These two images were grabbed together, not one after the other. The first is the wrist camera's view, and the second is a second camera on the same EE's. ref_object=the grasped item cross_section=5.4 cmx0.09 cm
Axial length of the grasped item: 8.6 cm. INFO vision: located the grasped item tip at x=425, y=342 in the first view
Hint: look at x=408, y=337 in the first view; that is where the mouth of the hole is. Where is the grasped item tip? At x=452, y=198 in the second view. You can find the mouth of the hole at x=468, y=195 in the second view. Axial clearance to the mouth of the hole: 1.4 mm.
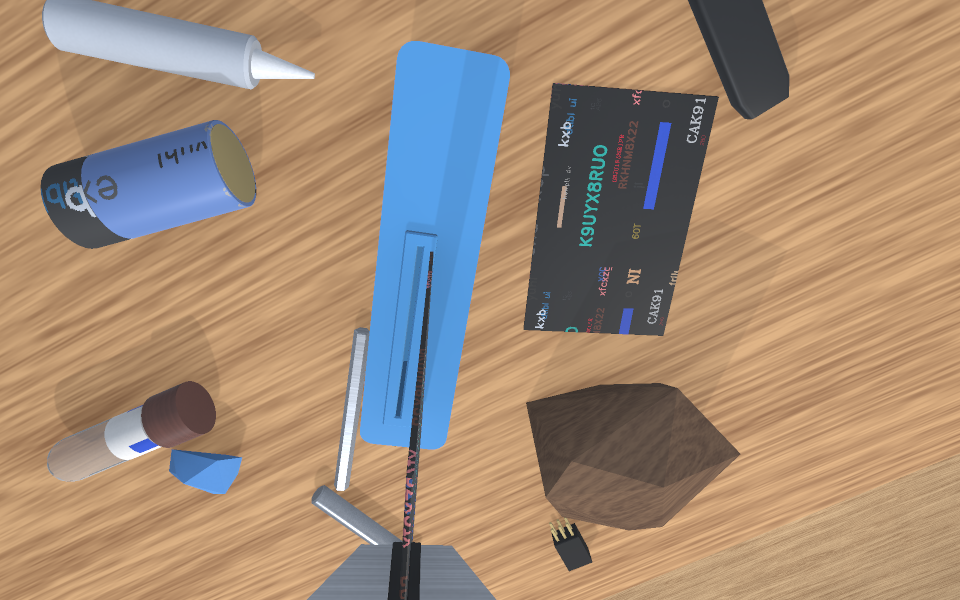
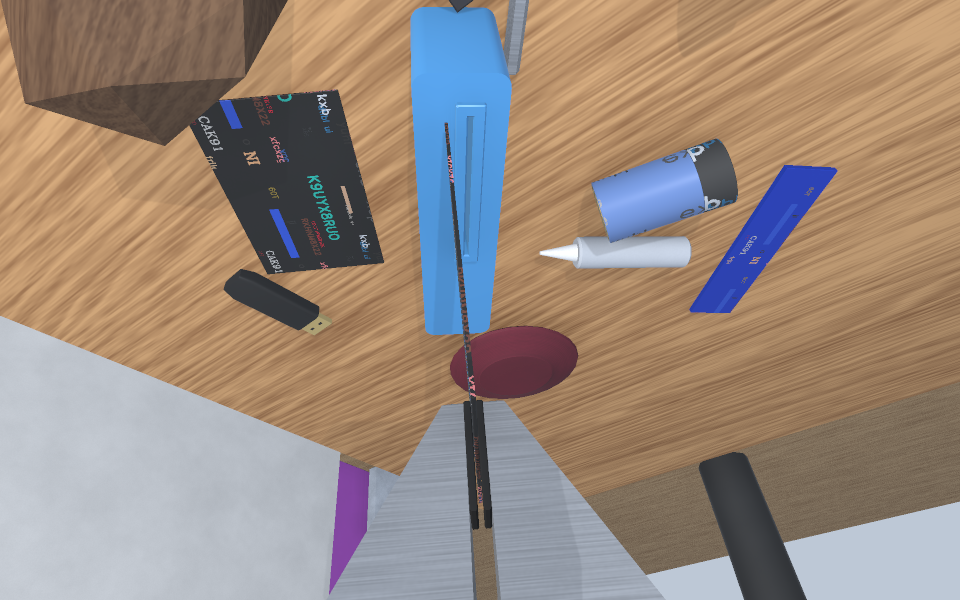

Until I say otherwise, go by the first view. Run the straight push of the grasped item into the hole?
Not yet. Turn the grasped item 4° clockwise, as seen from its back end. Move the grasped item 5 mm left. Then push it straight in.
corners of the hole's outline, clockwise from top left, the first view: x=416, y=249, x=422, y=250, x=400, y=414, x=395, y=414
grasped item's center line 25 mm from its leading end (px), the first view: x=421, y=389
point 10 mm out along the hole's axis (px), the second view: x=470, y=216
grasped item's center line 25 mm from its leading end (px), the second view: x=457, y=255
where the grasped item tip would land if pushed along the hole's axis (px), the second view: x=452, y=195
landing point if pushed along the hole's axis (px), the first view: x=426, y=339
